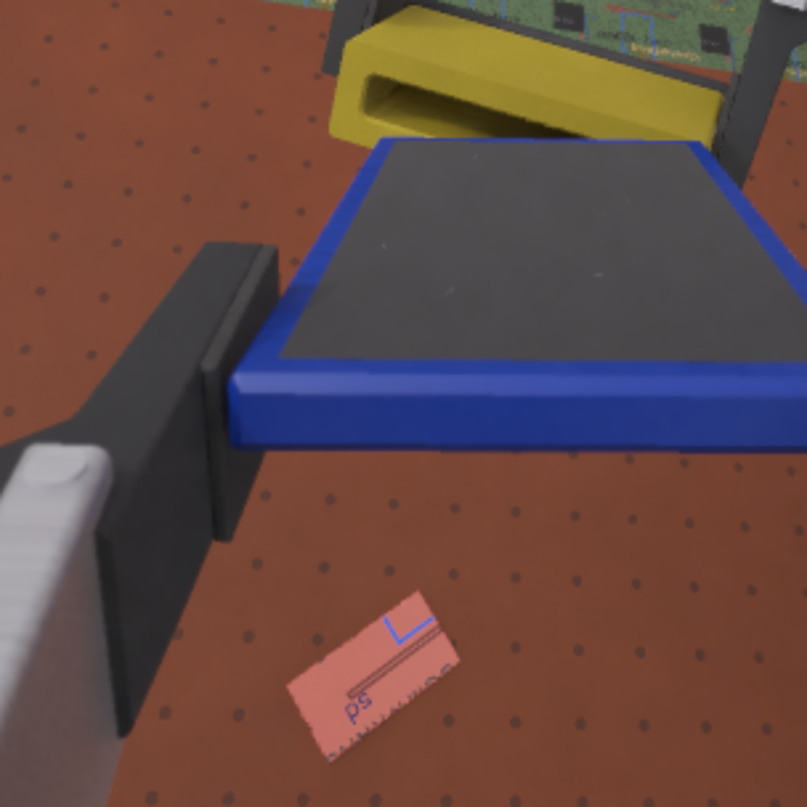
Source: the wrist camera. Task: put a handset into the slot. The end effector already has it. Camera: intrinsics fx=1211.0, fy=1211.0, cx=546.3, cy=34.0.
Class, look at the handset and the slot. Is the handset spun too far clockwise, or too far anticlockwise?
anticlockwise

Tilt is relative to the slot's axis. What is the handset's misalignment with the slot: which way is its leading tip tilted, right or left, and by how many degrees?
Left, 14 degrees

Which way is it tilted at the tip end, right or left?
left

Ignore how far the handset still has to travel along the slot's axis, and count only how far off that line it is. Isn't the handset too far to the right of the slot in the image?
Yes

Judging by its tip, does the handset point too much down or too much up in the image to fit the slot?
down
